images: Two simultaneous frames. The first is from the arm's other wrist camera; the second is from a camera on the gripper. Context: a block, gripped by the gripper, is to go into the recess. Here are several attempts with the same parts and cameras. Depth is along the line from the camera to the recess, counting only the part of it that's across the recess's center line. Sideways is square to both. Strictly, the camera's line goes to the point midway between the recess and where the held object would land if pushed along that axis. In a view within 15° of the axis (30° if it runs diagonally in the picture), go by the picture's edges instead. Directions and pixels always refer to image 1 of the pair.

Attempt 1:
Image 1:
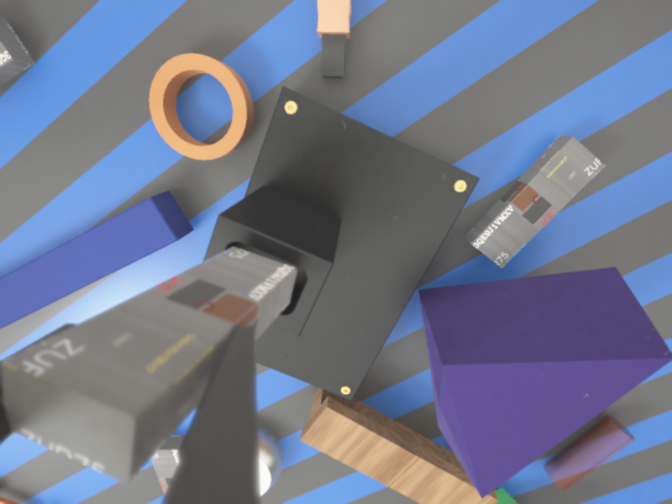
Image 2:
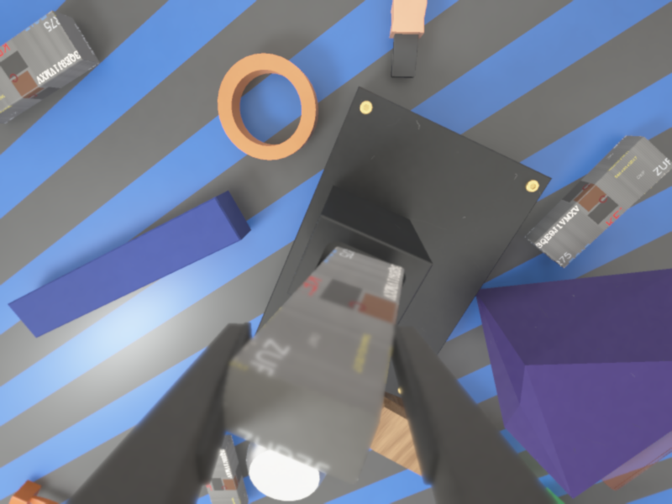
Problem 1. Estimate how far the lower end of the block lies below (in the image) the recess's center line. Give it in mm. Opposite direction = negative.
-4
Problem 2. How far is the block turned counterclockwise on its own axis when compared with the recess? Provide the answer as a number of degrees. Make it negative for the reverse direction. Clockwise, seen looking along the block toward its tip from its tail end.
+9.2
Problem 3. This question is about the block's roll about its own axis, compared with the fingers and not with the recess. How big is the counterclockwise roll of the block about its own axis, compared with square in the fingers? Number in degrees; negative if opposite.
-13.2
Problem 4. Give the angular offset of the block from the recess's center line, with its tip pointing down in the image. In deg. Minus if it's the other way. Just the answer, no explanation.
+4.2
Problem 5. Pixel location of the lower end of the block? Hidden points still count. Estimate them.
x=260, y=275
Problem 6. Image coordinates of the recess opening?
x=260, y=279
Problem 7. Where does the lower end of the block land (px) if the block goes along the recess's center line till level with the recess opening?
x=265, y=267
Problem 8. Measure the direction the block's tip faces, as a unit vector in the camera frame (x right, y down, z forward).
[0.23, -0.26, 0.94]

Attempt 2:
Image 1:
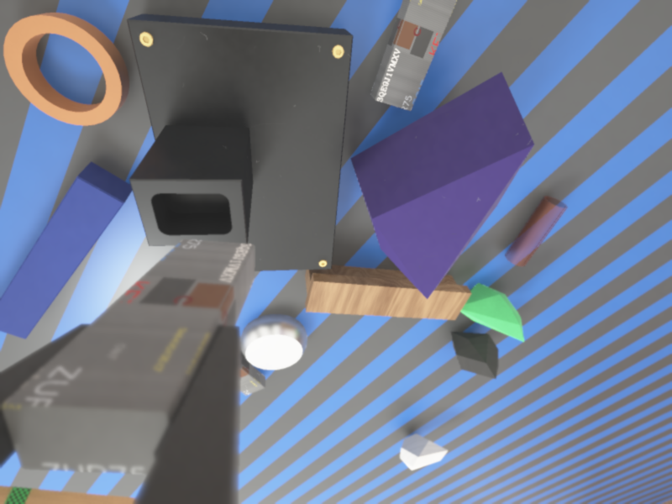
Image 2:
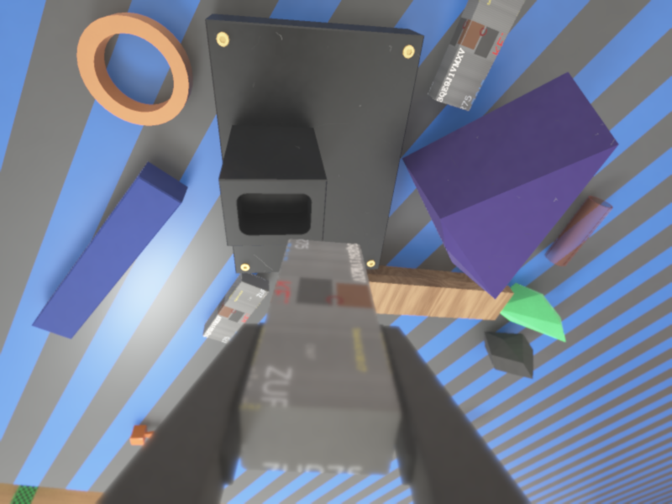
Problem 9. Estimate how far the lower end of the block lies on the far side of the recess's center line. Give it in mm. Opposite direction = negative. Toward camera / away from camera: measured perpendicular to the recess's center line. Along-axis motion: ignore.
-9
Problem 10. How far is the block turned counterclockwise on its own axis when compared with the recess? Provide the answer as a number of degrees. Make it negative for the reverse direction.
-2.1
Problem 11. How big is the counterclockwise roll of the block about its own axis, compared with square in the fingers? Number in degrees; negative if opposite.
-3.3
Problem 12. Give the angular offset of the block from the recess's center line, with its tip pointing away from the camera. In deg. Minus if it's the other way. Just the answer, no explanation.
+12.8
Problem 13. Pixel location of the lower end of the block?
x=219, y=260
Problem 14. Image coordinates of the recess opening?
x=193, y=215
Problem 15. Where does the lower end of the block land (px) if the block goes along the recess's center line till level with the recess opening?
x=229, y=200
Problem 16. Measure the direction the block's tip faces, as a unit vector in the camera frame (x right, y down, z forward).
[-0.02, -0.37, 0.93]

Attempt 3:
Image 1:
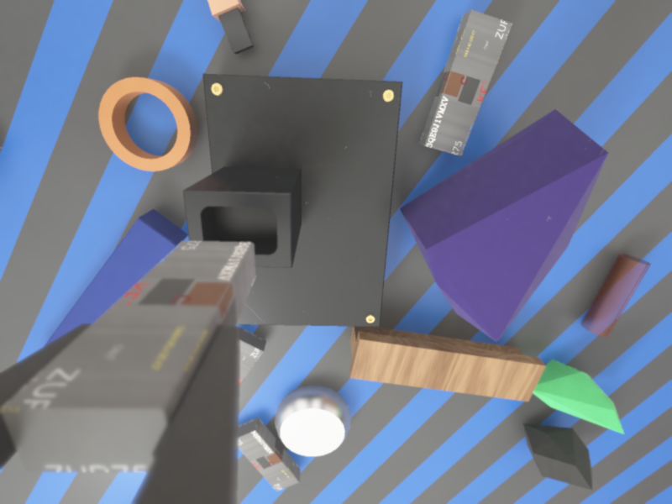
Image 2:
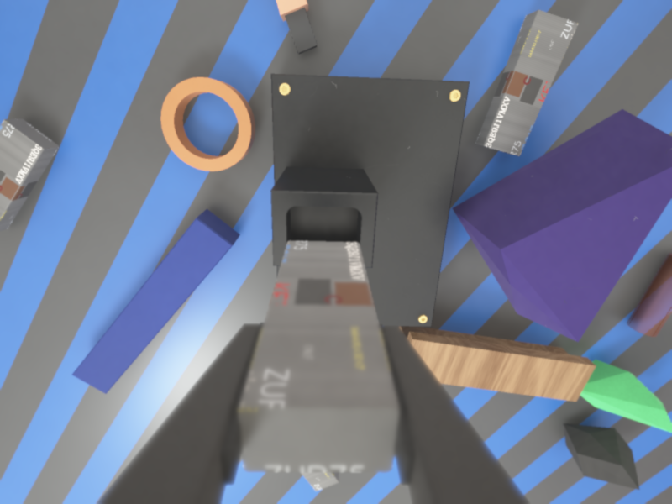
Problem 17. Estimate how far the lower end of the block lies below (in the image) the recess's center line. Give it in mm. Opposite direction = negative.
0
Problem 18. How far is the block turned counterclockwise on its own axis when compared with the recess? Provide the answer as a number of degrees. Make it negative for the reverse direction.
0.0
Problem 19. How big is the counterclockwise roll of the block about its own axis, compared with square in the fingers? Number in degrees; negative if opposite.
0.0
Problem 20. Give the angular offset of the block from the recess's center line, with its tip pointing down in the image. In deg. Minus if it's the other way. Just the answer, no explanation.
0.0
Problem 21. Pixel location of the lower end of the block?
x=219, y=260
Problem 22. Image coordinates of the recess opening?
x=239, y=231
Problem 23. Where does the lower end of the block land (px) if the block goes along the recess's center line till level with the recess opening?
x=239, y=231
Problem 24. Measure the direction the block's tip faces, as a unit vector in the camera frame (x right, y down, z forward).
[-0.02, -0.37, 0.93]

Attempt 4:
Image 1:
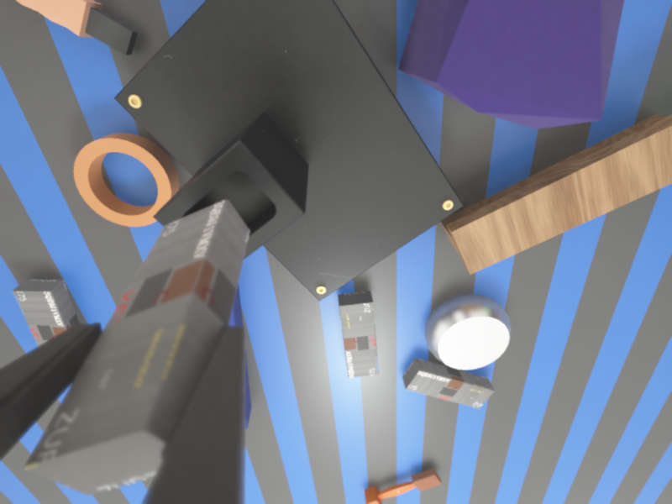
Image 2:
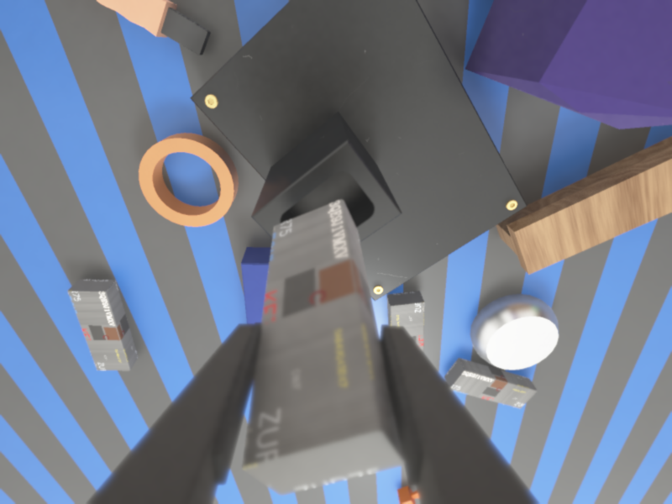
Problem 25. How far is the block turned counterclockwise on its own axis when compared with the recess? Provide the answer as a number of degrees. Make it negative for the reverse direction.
-14.6
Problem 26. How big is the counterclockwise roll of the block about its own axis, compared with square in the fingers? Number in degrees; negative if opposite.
+24.9
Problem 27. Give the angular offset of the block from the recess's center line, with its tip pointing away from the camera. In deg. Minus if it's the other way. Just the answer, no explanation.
-5.6
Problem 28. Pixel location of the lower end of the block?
x=207, y=229
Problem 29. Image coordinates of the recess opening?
x=229, y=215
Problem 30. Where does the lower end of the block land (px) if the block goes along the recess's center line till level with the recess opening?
x=217, y=212
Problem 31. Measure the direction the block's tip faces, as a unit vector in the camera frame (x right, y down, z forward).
[-0.06, -0.60, 0.80]

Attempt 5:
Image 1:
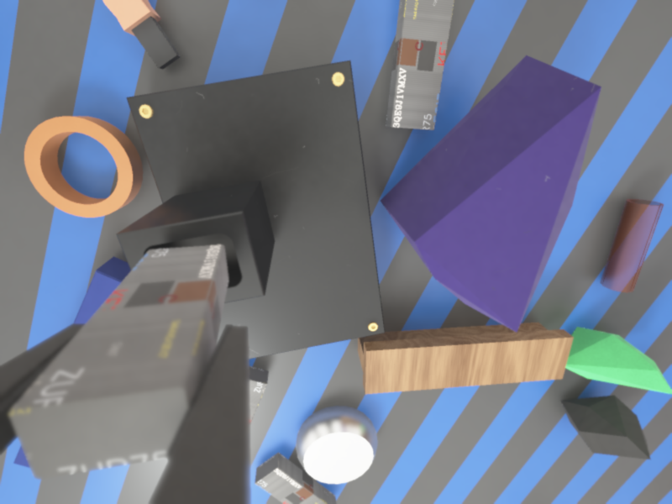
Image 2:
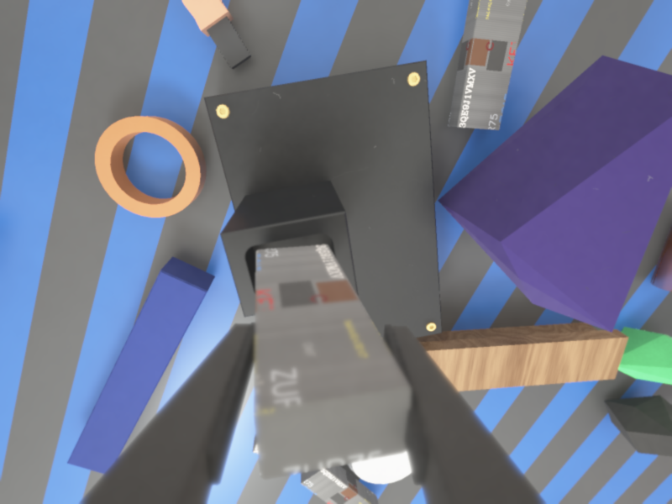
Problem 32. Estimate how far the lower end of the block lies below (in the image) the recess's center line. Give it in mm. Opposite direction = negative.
-2
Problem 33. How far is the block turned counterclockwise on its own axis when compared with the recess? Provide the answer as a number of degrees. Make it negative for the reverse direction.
-8.6
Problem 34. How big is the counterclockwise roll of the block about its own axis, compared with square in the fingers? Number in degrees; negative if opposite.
+2.6
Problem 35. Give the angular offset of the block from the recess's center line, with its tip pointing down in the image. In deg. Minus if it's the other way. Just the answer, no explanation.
+1.4
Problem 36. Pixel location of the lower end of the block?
x=189, y=266
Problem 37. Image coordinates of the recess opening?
x=194, y=267
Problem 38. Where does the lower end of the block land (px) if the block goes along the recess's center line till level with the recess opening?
x=194, y=259
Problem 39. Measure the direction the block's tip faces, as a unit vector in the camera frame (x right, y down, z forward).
[-0.20, -0.33, 0.92]
